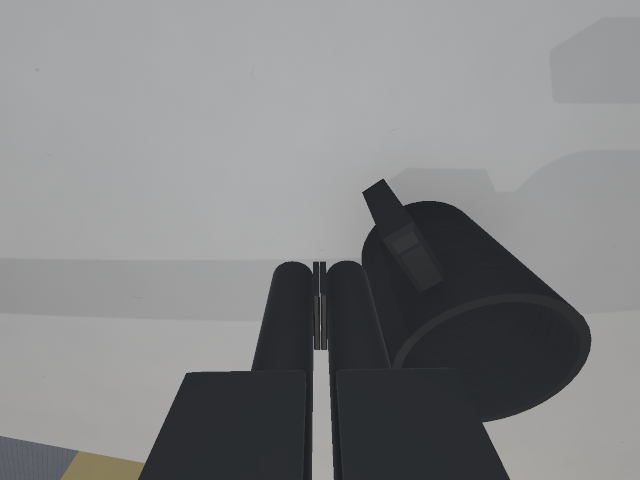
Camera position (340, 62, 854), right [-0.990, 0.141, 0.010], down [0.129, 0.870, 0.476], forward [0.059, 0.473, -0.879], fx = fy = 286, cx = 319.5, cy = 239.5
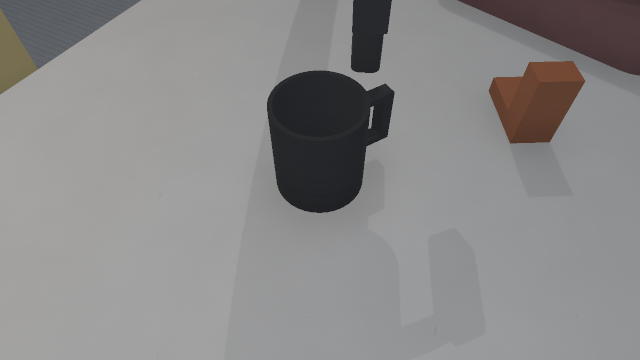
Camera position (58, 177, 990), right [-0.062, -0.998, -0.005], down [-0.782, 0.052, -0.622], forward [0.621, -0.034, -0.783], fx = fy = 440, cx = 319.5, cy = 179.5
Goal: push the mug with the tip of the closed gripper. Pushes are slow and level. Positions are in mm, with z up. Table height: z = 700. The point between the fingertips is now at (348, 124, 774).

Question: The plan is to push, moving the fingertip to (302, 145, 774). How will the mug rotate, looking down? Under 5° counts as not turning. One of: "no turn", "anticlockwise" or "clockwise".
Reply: clockwise
